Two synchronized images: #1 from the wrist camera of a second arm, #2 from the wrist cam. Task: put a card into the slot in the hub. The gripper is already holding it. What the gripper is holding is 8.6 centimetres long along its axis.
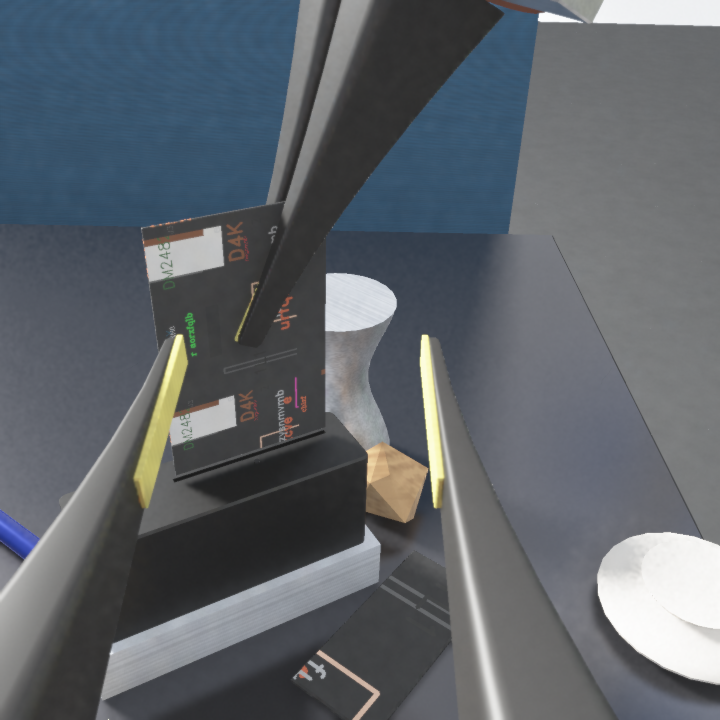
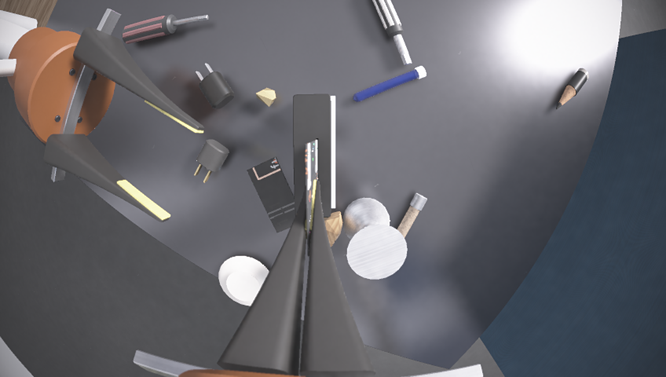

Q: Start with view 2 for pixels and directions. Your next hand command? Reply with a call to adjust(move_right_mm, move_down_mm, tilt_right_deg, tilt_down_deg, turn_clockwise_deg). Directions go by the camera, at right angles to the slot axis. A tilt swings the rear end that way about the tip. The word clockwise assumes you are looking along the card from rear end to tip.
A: adjust(0.0, -0.4, 0, 0, 0)
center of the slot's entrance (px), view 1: (252, 455)
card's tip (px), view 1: (253, 449)
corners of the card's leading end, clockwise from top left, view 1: (179, 473), (320, 427), (321, 428), (180, 474)
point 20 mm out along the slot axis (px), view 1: (249, 407)
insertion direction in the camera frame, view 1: [-0.03, 0.83, 0.55]
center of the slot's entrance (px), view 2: (317, 173)
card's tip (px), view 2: (317, 174)
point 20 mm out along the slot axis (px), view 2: (315, 178)
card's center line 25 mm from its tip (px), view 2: (315, 180)
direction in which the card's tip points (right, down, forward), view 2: [0.00, -0.20, 0.98]
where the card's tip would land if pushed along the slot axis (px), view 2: (317, 174)
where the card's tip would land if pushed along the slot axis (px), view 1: (253, 454)
